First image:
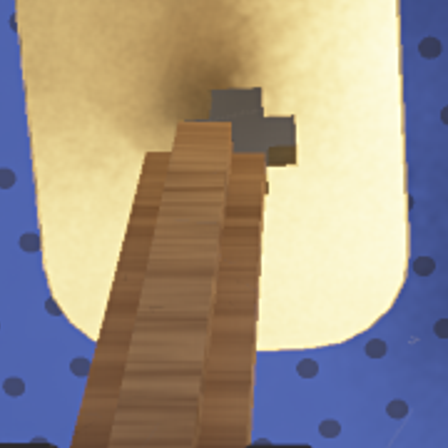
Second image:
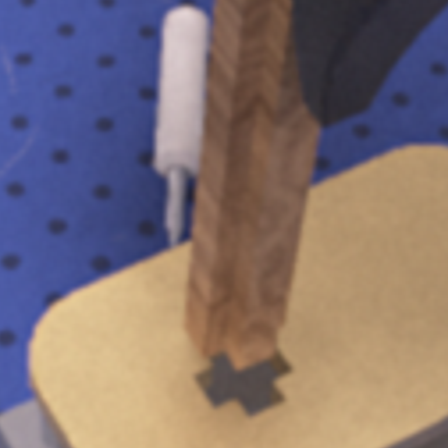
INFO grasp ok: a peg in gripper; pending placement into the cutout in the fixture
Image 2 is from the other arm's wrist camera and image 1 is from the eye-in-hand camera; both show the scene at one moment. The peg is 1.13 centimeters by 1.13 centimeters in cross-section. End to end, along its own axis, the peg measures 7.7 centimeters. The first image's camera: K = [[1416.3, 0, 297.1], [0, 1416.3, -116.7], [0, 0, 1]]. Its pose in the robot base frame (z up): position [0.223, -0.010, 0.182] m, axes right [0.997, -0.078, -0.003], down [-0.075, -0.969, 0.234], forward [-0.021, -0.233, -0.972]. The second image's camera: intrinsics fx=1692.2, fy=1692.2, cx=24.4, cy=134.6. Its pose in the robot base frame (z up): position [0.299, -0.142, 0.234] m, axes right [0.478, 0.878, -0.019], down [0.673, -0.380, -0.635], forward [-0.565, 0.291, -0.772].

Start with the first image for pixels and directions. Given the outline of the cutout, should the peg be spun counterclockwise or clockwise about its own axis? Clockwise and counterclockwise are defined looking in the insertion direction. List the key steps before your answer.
Across its tip, its midline runs from (146, 176) to (264, 177)
Matched to the cutout, that would run from (146, 180) to (264, 174)
So it's rolled about 4° clockwise
Final answer: counterclockwise

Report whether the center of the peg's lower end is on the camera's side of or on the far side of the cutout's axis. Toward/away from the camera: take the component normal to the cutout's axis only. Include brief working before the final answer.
The first image: tip at (205, 177), cutout at (238, 143)
The second image: tip at (233, 326), cutout at (243, 373)
Let g be the gap along the axis, d the offset away from the first image's camera, and s the offset to the right in the first image
s ≈ -2.7 mm
In the first image it looks 3.5 mm out along the axis: 0.41 g + 0.91 d + 0.02 s = 3.5
In the second image it looks 5.4 mm out along the axis: 0.53 g - 0.41 d - 0.75 s = 5.4
Solving: g = 7.0 mm, d = 0.8 mm
Final answer: far side
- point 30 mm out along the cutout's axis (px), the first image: (221, 298)
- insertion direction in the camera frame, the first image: [0.00, -0.23, 0.97]
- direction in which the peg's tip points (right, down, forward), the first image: [0.00, -0.23, 0.97]
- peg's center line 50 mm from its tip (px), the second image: (271, 53)
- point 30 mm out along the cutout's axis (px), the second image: (264, 231)
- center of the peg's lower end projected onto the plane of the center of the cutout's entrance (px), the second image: (229, 356)
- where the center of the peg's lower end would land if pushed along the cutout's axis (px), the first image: (210, 146)
